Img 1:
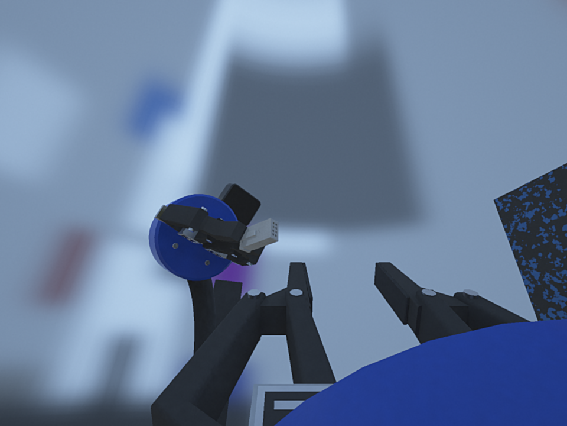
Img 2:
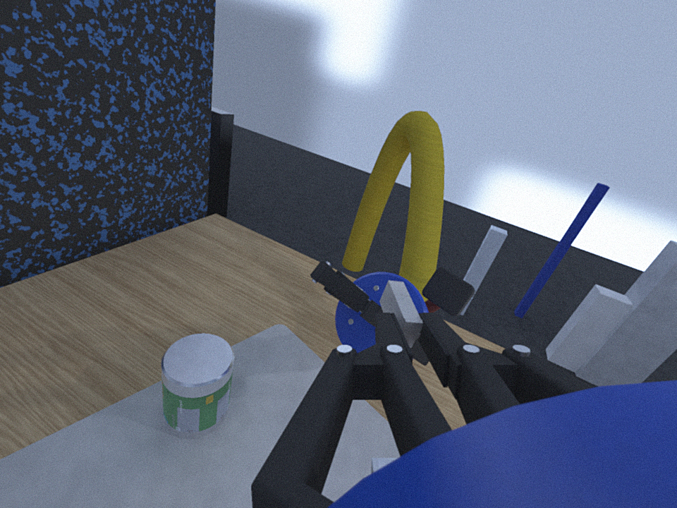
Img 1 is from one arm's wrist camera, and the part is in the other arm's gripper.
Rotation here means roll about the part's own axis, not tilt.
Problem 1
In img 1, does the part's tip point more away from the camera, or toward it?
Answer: Toward

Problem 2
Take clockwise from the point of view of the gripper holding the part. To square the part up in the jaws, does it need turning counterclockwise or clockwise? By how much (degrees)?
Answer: 14° counterclockwise
